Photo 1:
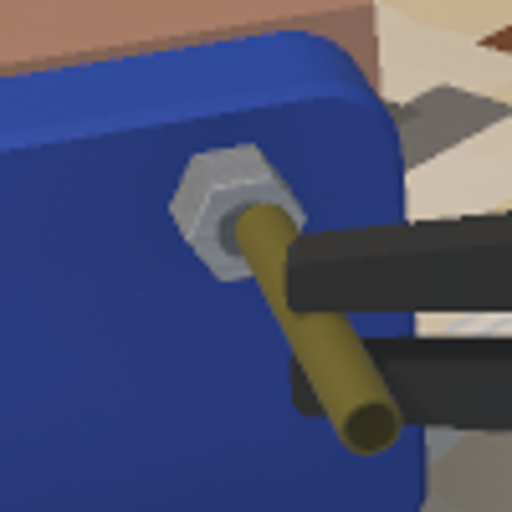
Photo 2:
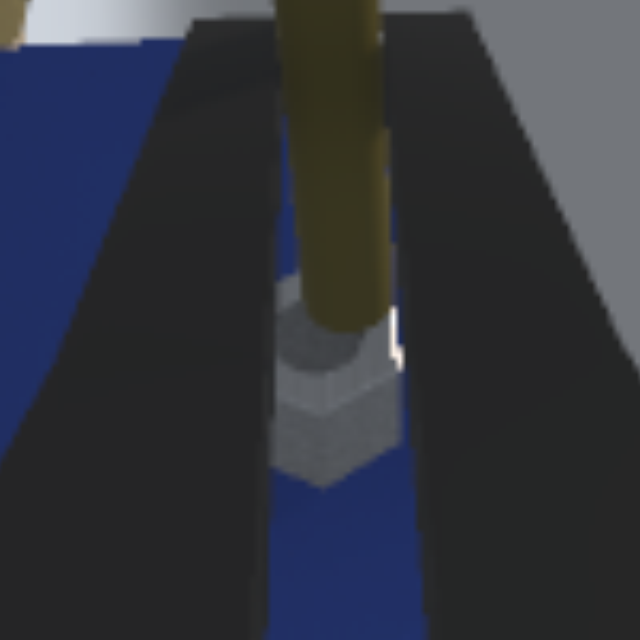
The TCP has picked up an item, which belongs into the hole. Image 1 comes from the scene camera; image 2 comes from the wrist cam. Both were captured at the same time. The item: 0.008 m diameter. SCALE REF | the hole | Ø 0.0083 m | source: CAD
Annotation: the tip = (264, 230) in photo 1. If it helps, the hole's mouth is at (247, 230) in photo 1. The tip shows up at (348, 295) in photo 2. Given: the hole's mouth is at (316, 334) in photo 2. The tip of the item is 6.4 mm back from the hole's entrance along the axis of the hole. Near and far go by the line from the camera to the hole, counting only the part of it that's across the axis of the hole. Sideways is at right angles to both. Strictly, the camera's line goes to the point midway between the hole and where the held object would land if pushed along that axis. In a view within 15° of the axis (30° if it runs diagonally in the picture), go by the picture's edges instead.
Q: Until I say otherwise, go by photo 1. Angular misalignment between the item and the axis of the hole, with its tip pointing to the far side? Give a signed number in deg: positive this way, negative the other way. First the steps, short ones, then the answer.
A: If it were straight, the item would be seen about 29° from end-on
It's seen about 31° from end-on
Its back end leans 31 - 29 = 2° to the far side, so its tip points to the near side
=> -2
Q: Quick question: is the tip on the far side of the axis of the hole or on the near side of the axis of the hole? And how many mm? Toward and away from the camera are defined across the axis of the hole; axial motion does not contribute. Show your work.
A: Photo 1: tip at (264, 230), hole at (247, 230)
Photo 2: tip at (348, 295), hole at (316, 334)
Let g be the gap along the axis, d the offset away from photo 1's camera, and s the offset to the right in photo 1
s ≈ 2.0 mm
In photo 1 it looks 1.0 mm out along the axis: 0.48 g + 0.88 d = 1.0
In photo 2 it looks 3.1 mm out along the axis: 0.61 g - 0.29 d - 0.73 s = 3.1
Solving: g = 6.4 mm, d = -2.3 mm
=> near side, 2.3 mm
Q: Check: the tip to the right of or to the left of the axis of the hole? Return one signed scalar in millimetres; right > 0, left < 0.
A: 2.0
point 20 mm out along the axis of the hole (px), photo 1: (283, 296)
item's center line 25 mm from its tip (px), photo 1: (313, 319)
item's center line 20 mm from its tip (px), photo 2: (336, 133)
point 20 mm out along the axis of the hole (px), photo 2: (311, 178)
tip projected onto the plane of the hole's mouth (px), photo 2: (349, 342)
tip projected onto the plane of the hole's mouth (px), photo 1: (253, 210)
